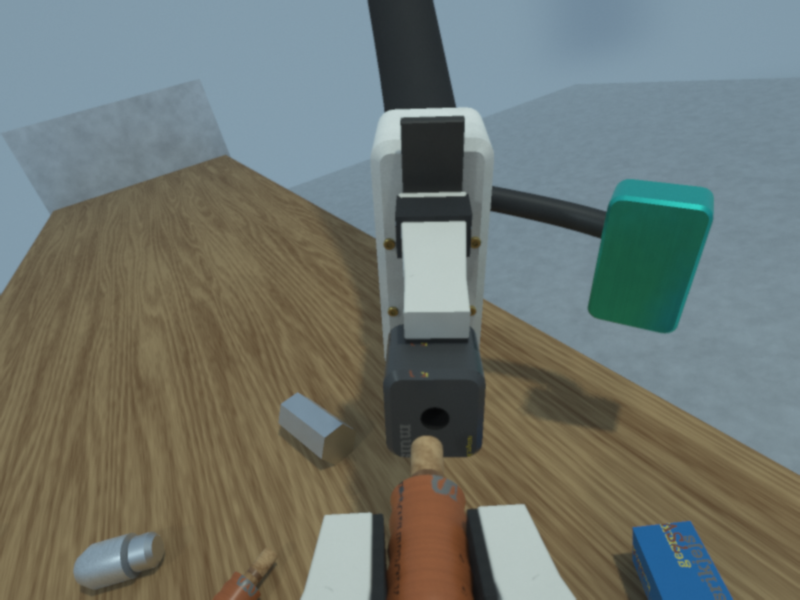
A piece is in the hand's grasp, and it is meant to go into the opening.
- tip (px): (426, 447)
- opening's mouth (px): (434, 418)
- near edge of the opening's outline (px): (434, 407)
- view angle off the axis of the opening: 41°
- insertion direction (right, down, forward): [0.04, -0.46, 0.89]
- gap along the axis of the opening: 14 mm
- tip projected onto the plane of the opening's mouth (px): (426, 411)
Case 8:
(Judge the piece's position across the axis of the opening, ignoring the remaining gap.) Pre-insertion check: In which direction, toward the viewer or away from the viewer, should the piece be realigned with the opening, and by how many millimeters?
Away from the viewer, 3 mm
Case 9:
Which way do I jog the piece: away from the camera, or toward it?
away
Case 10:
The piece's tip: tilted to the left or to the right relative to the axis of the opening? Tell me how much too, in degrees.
0°
